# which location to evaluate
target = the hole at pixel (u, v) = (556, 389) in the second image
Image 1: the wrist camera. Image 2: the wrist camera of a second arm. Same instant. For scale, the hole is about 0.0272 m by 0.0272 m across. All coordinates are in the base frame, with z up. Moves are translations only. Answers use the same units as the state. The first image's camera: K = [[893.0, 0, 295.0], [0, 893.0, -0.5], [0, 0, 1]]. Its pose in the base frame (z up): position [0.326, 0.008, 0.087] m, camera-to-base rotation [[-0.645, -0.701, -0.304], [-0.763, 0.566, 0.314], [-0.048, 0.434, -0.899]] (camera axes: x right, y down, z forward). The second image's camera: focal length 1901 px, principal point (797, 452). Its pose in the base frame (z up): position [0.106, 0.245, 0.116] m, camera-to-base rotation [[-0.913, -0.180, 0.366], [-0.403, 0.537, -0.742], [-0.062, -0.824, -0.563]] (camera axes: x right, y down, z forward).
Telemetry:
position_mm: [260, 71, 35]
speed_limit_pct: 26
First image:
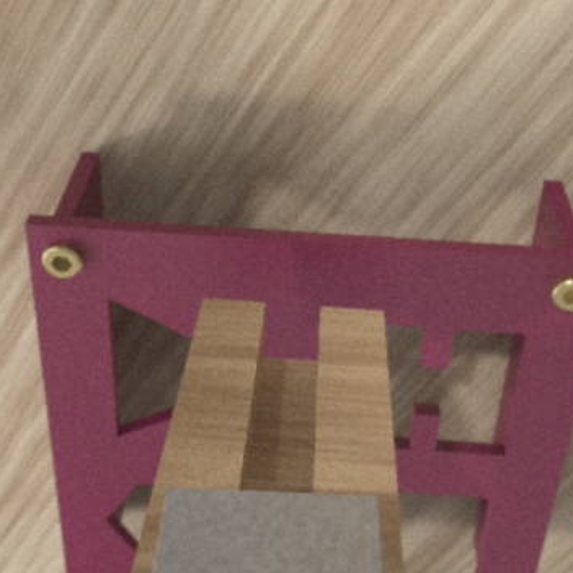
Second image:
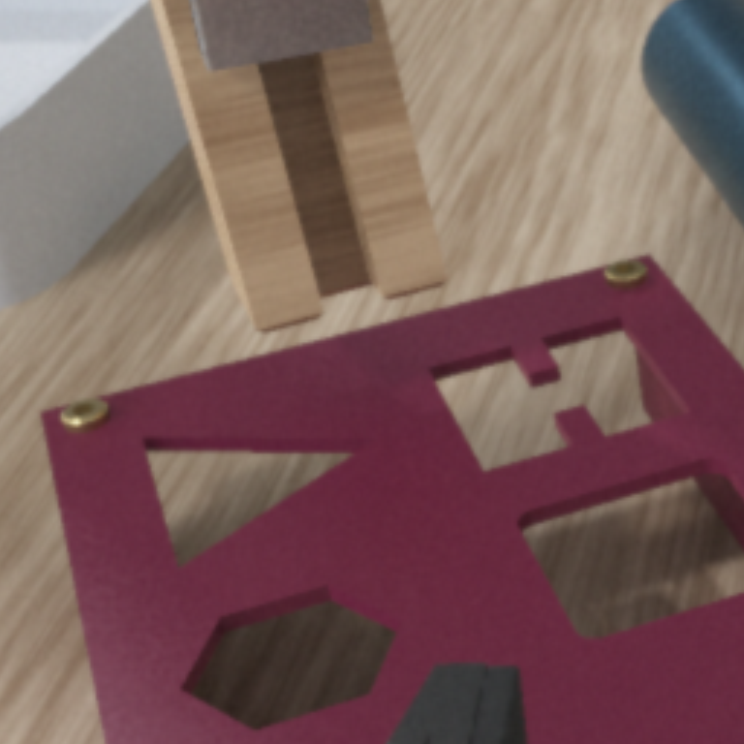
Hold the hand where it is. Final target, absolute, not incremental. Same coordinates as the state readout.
[260, 71, 35]
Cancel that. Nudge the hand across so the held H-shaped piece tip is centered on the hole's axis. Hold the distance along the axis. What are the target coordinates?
[233, 65, 35]
